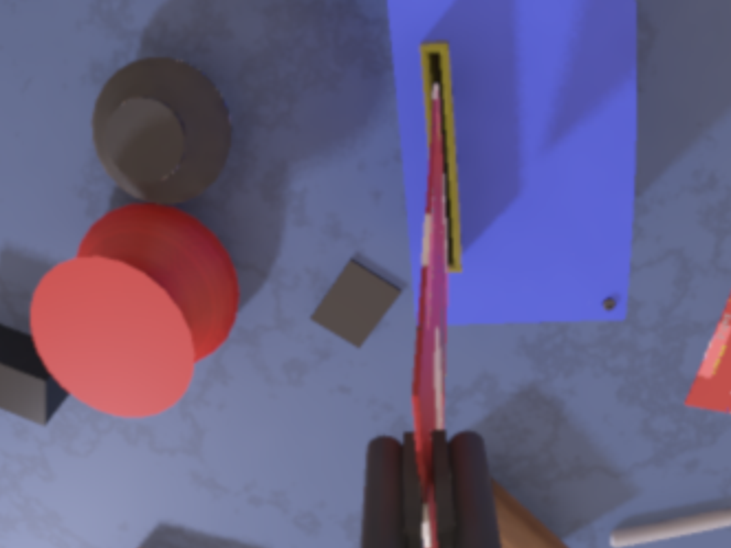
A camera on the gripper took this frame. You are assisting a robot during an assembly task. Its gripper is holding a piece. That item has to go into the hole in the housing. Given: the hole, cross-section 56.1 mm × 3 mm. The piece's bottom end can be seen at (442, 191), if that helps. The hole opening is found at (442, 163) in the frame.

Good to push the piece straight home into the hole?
No. Swing the piece's rear end 14° closer to the camera, pivoting on its tip. Shift the piece 3.3 mm closer to the camera. Then guide it straight in.
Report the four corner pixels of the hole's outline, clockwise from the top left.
(428, 52), (440, 51), (454, 266), (443, 266)
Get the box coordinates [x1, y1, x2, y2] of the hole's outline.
[428, 51, 454, 266]
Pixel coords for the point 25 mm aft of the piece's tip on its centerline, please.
(439, 256)
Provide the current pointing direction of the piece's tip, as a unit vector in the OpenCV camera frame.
[0.10, -0.71, 0.70]
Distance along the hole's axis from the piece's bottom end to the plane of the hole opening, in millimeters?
Hard to tell when looking along the axis: probably 6 to 24 mm. A side view would help.
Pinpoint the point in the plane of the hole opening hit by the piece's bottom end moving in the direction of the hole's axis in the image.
(442, 176)
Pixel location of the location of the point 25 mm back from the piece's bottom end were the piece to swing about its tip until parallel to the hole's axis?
(440, 229)
